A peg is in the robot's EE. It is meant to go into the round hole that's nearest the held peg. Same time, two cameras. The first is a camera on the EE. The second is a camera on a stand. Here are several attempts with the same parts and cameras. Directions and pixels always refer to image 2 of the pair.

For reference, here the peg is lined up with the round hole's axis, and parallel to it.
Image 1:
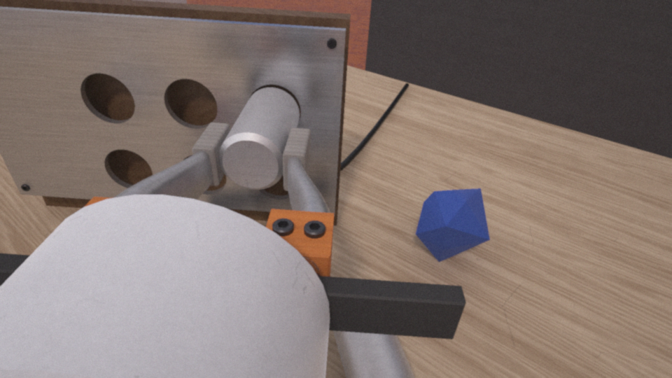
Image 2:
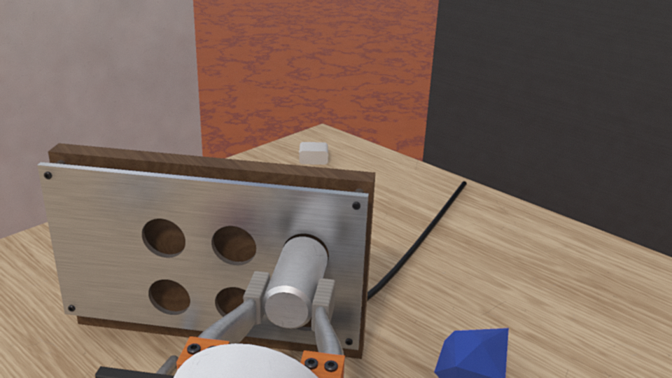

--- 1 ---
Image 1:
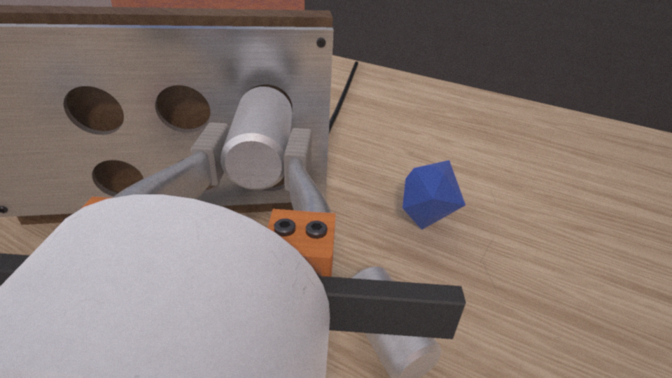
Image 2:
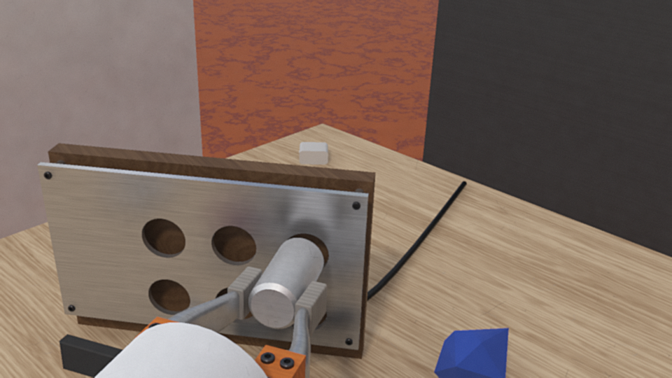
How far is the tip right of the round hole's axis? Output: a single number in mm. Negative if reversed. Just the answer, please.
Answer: -1
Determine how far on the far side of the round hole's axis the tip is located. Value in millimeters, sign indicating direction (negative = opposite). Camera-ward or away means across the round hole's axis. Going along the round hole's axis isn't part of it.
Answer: -4
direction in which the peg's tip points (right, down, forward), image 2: [0.23, -0.39, 0.89]

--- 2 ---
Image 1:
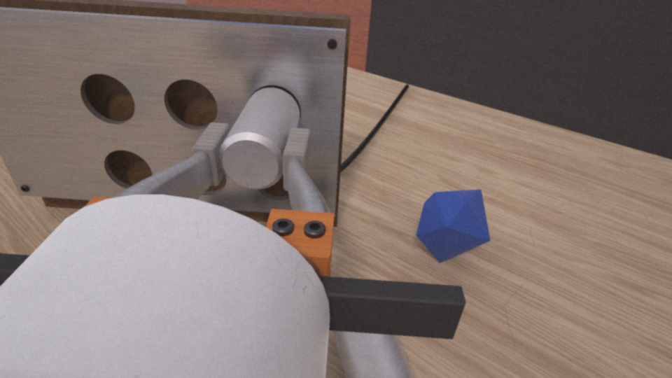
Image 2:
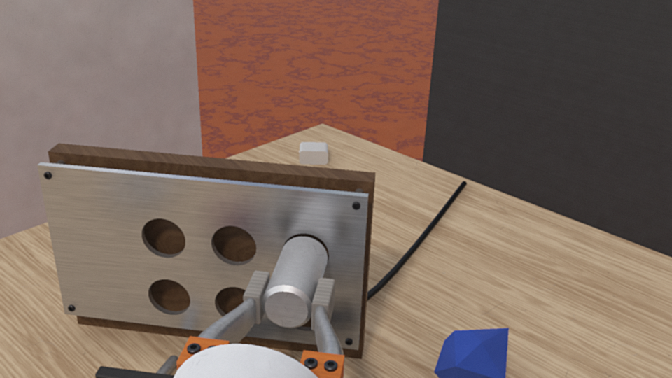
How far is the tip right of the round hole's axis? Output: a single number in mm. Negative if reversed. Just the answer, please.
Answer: 0
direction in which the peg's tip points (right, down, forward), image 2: [0.14, -0.45, 0.88]

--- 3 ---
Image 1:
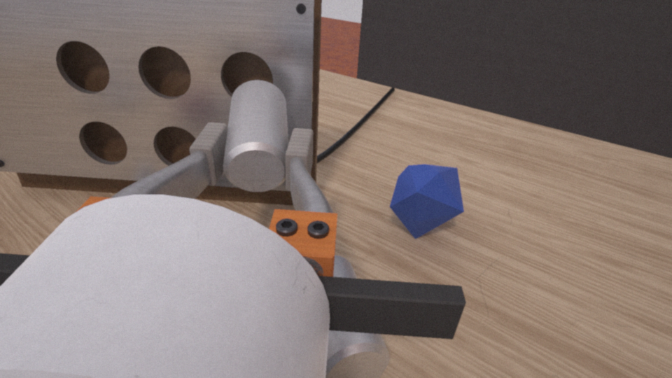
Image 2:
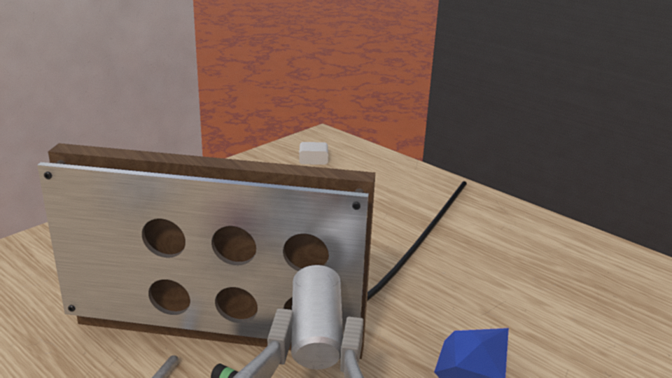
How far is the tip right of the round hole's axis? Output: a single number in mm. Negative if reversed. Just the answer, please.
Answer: 10
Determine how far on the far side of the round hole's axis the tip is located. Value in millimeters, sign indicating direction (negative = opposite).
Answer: 5
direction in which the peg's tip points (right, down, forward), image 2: [-0.03, -0.64, 0.77]
